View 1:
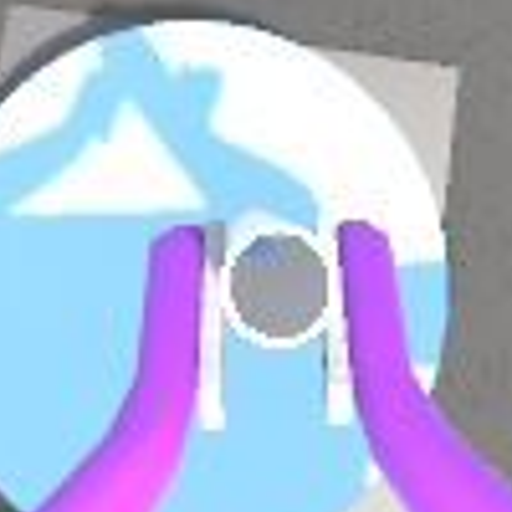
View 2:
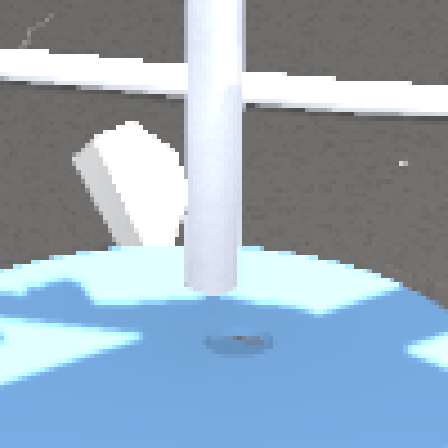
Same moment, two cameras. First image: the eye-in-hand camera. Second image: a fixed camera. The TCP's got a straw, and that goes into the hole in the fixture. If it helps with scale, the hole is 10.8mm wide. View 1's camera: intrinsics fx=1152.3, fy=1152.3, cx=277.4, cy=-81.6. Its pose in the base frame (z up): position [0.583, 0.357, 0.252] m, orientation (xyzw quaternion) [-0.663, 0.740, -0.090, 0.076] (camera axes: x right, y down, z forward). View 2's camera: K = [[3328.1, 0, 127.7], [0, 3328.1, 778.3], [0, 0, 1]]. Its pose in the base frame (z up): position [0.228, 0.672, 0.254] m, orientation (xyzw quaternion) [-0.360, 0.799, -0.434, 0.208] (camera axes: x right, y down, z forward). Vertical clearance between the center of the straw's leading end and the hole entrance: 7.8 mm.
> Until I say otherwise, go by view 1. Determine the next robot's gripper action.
Move the straw 1 mm right and 6 mm down in the image. Then guide it straight in.
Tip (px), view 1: [256, 235]
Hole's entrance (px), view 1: [262, 267]
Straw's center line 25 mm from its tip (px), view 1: [259, 240]
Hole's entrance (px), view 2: [239, 341]
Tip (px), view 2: [212, 283]
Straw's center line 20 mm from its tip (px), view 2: [213, 158]
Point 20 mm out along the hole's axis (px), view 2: [239, 219]
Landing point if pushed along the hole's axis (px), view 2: [212, 330]
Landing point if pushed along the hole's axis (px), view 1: [257, 234]
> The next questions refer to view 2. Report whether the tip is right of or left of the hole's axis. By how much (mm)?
4 mm left
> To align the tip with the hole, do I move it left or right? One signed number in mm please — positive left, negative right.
-4
